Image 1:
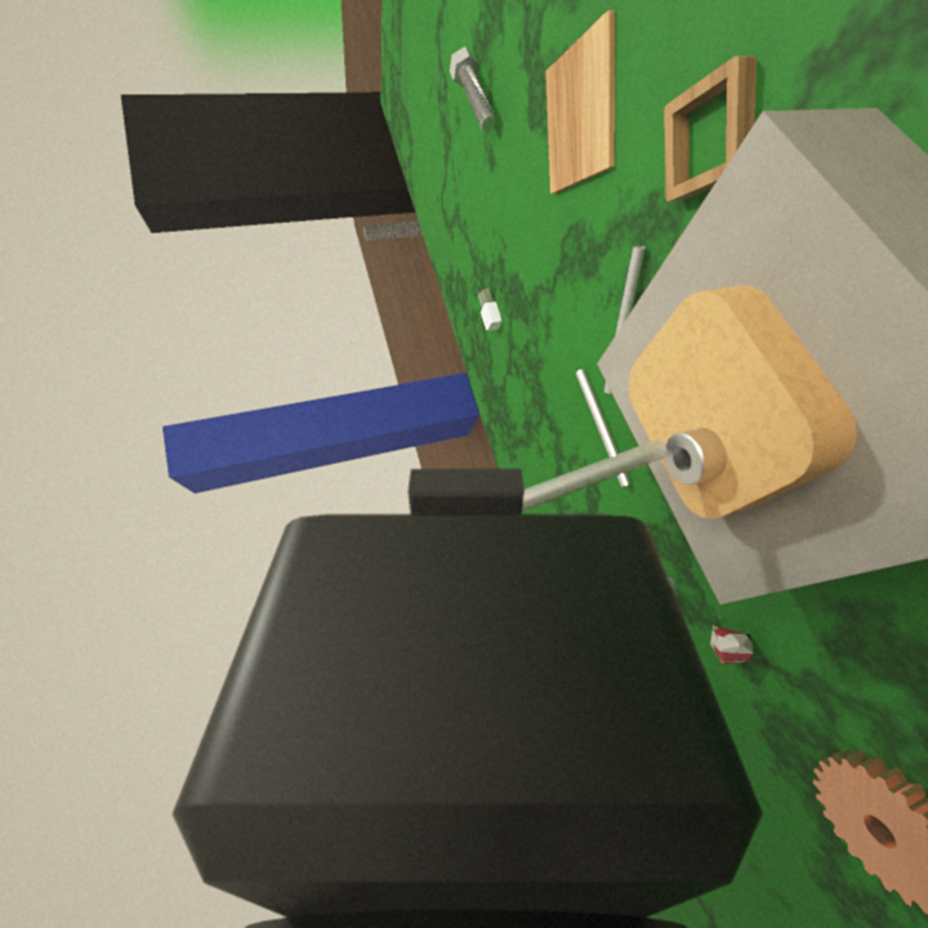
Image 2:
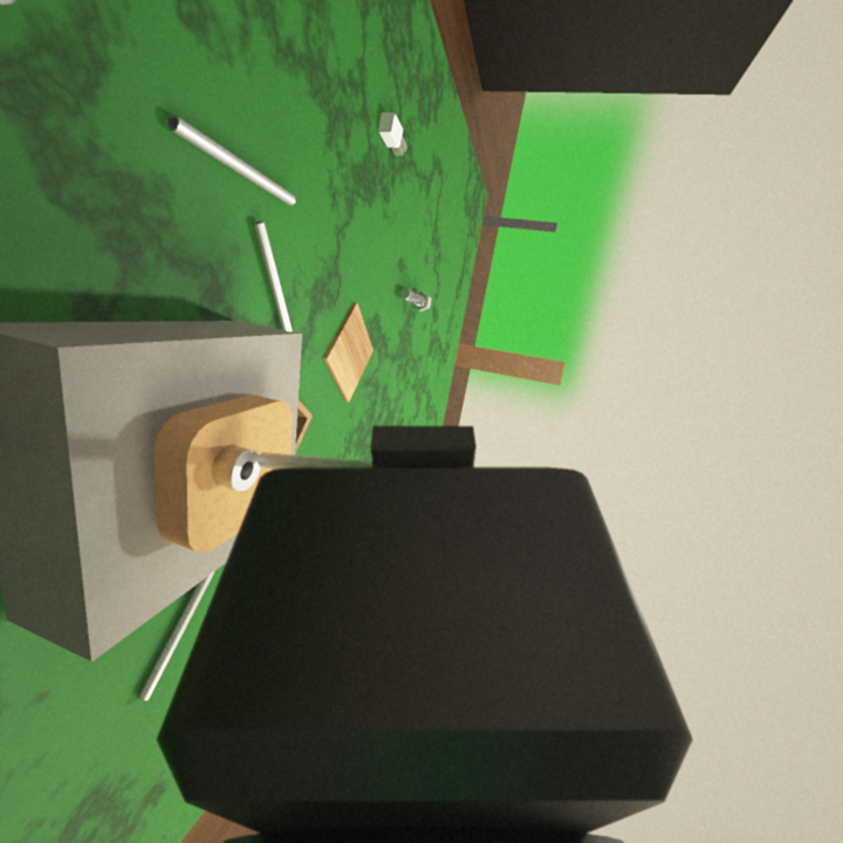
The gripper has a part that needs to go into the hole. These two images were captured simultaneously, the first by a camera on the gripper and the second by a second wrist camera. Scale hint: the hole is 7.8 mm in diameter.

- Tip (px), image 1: (661, 448)
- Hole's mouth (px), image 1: (682, 459)
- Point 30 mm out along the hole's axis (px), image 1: (596, 481)
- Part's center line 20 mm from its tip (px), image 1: (603, 470)
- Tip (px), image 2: (262, 459)
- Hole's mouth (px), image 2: (246, 470)
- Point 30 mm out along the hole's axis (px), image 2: (316, 491)
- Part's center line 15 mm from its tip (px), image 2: (295, 462)
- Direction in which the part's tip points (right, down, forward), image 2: [-0.94, -0.04, 0.35]
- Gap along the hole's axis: 2.4 mm
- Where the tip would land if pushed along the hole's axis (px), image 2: (257, 458)
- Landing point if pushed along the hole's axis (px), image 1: (667, 447)

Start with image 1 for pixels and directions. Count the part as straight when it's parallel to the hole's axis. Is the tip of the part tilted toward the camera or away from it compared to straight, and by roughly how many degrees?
Toward the camera, 10°

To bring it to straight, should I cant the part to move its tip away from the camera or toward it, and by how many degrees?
Tip away from the camera, 10°

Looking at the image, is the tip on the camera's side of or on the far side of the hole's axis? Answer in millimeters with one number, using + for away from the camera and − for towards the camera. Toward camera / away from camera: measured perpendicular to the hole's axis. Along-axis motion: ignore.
4.6

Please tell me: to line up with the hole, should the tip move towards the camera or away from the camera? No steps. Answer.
Towards

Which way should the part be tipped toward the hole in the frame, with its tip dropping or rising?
dropping

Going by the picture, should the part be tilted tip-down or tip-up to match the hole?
tip-down

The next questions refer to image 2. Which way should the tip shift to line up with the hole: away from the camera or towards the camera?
Towards

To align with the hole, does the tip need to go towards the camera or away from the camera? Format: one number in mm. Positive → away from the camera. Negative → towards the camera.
-3.7
